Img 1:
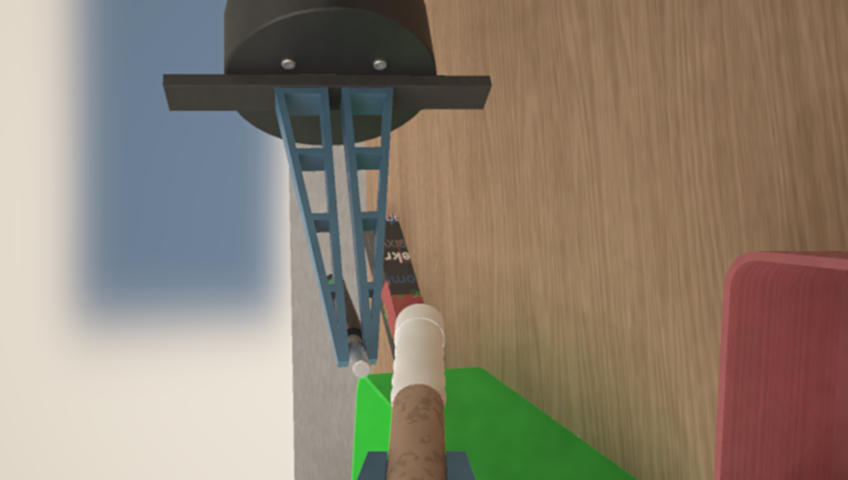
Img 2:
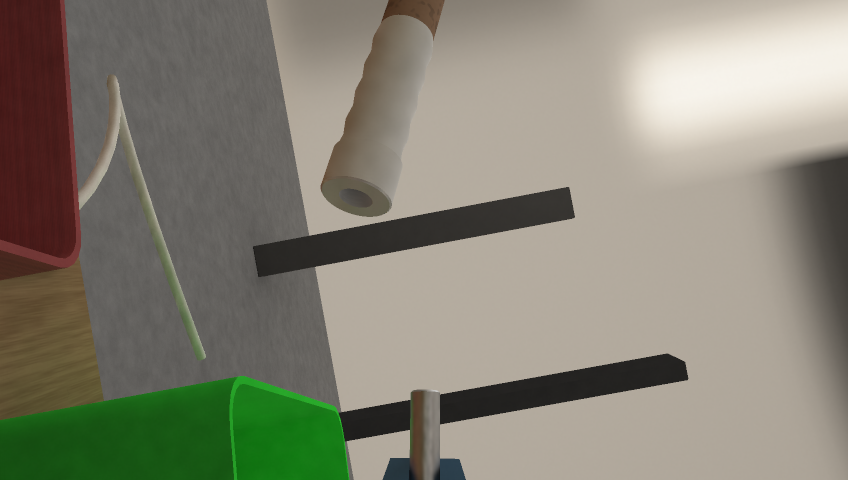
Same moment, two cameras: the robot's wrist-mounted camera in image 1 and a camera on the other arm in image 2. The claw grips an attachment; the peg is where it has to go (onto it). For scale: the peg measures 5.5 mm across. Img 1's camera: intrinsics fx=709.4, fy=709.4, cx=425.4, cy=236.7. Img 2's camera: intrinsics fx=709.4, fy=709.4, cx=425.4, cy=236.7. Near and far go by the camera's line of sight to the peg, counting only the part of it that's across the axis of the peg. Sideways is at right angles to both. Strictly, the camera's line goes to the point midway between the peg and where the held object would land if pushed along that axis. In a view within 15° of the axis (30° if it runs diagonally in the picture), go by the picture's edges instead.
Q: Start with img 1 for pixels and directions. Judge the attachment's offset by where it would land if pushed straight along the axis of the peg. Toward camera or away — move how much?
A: 15 mm away from the camera.
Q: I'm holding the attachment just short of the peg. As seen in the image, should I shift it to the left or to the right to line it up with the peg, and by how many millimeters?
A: To the left, 20 mm
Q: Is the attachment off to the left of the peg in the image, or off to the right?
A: It's off to the right.
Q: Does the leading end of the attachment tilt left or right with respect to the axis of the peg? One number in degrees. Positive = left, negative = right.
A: -15
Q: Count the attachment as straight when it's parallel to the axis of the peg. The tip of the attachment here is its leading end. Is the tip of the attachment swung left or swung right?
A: It's swung right.
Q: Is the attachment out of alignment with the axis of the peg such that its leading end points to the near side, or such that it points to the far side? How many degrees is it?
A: 4° to the near side
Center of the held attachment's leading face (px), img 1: (420, 325)
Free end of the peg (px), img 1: (362, 369)
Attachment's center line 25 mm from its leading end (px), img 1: (418, 375)
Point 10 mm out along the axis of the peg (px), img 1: (366, 381)
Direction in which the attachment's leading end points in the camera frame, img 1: [0.00, -0.33, 0.94]
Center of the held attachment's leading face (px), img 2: (355, 198)
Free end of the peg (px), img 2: (425, 390)
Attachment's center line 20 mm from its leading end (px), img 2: (384, 106)
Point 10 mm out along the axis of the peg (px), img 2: (425, 337)
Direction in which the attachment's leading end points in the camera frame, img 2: [-0.21, 0.86, -0.46]
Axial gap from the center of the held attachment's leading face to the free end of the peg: 30 mm
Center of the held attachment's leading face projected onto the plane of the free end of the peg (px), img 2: (347, 374)
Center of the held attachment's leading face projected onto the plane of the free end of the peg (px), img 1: (400, 296)
